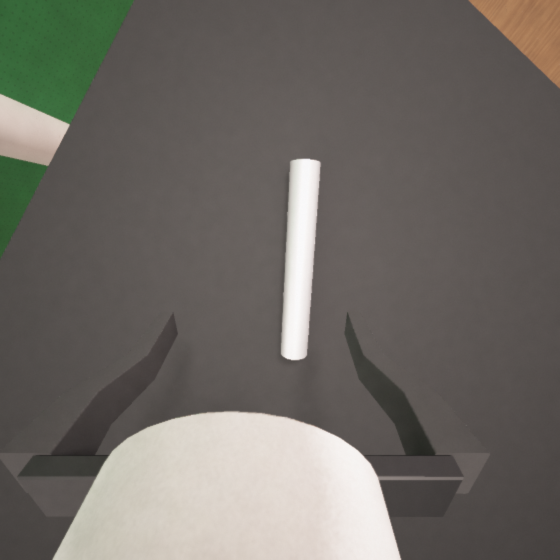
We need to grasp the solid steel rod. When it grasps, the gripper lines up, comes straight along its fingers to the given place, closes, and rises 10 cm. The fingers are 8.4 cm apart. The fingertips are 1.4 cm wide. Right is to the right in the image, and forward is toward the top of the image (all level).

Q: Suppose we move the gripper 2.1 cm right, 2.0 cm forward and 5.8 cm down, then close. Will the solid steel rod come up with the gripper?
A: Yes
